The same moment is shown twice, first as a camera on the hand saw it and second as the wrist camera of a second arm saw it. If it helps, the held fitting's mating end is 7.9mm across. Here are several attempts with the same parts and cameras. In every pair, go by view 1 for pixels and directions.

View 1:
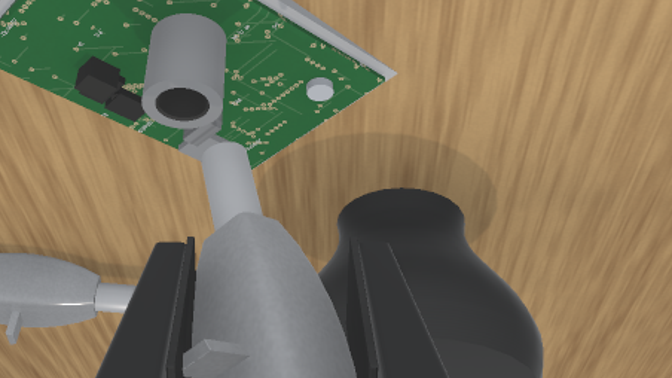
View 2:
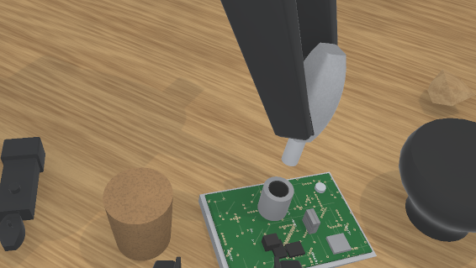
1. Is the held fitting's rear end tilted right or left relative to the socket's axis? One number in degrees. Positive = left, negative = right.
-13
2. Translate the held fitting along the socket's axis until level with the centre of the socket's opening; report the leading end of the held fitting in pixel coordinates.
[226, 100]

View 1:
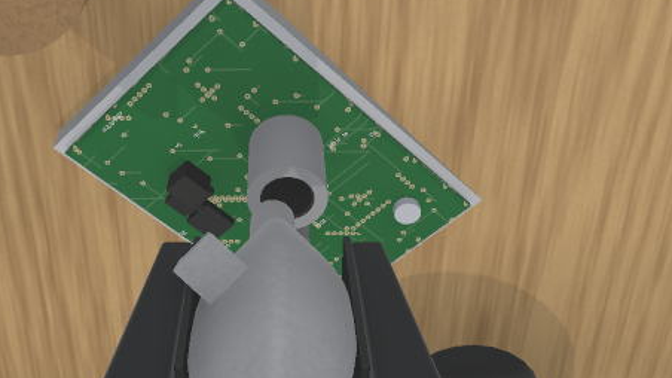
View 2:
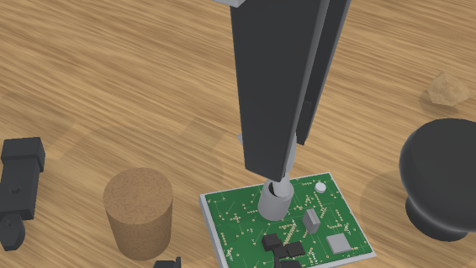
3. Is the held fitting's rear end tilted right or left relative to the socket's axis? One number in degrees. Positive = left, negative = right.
0
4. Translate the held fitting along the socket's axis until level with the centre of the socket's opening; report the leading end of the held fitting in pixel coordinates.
[272, 209]

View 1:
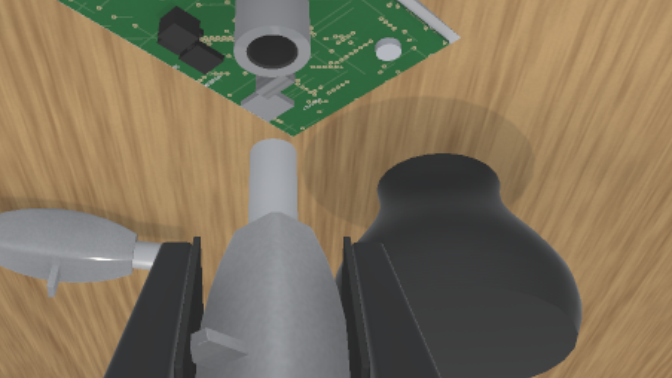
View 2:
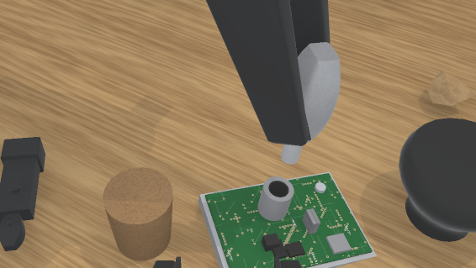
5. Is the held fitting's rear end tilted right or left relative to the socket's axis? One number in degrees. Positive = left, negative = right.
0
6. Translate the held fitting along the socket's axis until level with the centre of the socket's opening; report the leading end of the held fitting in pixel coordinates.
[273, 52]
